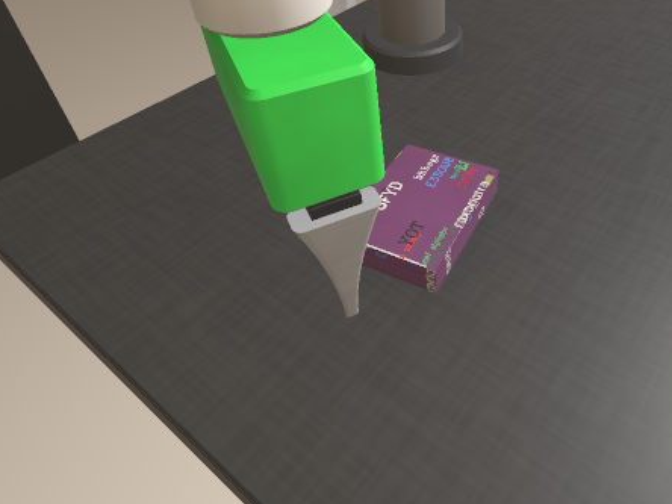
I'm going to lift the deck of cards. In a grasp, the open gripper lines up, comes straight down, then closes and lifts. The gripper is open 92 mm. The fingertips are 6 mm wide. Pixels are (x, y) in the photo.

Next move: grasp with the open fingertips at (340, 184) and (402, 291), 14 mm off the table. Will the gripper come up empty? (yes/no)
yes
